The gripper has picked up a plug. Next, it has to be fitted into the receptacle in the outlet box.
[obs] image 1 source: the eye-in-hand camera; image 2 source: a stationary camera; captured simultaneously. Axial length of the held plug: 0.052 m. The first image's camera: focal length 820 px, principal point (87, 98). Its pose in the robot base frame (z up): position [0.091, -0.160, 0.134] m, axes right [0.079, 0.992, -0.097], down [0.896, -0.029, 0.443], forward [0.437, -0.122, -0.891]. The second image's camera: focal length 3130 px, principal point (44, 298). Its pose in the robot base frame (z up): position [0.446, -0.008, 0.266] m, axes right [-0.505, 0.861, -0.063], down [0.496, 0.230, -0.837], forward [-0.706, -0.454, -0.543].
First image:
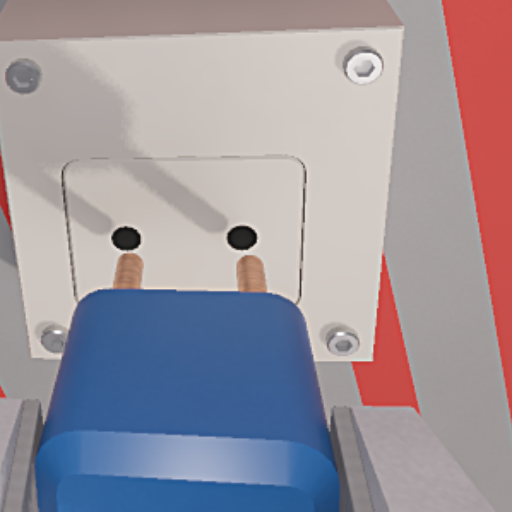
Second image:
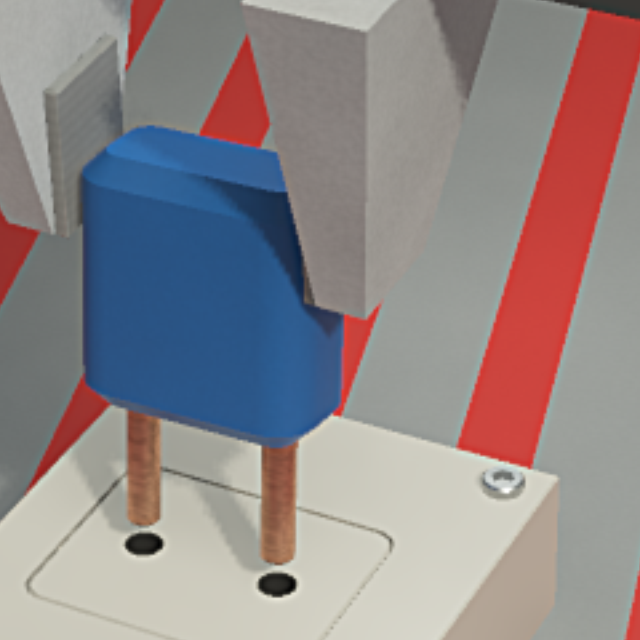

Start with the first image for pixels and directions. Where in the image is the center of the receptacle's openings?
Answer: (183, 238)

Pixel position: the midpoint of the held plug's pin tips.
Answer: (189, 264)

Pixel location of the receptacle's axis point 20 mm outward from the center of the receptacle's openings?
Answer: (184, 321)

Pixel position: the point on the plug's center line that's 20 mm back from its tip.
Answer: (187, 337)

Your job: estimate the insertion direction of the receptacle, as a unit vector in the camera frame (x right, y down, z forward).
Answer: [0.10, -0.44, 0.89]

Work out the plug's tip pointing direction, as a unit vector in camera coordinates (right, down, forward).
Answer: [0.13, -0.32, 0.94]

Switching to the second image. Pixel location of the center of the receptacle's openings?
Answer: (210, 564)

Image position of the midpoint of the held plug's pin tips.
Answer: (209, 538)

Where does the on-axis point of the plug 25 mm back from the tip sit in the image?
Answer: (211, 359)

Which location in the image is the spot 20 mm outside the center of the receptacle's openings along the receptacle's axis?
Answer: (204, 435)

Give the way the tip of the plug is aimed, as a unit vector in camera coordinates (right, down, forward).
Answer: [0.01, 0.90, 0.43]

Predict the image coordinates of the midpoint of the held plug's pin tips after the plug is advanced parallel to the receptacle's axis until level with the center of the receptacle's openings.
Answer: (211, 571)

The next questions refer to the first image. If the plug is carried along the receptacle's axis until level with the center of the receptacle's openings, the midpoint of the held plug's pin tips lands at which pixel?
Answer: (189, 244)

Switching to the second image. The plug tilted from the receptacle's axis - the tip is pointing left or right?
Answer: Left

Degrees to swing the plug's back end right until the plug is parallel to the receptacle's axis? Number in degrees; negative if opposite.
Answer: -3

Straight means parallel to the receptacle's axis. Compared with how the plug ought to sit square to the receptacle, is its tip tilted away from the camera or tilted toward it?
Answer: Toward it

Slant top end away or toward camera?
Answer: toward

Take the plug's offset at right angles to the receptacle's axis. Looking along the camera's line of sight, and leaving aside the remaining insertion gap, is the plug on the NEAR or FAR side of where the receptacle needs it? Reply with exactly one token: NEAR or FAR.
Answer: NEAR

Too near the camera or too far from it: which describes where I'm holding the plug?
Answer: Too near the camera.

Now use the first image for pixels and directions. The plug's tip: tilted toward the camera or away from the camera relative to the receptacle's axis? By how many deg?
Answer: 8 degrees away
